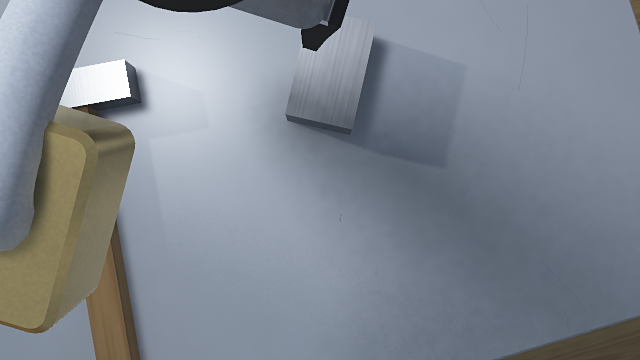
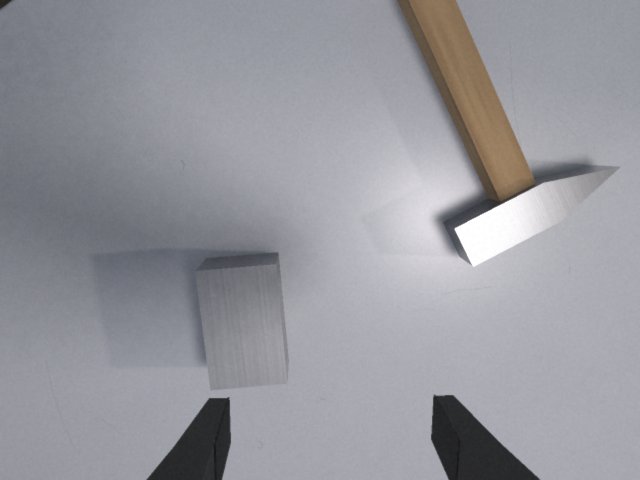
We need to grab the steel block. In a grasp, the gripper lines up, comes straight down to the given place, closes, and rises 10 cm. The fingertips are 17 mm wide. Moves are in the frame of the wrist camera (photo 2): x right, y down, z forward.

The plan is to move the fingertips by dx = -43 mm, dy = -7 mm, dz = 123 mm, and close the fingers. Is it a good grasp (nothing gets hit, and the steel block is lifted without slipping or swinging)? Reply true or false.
true
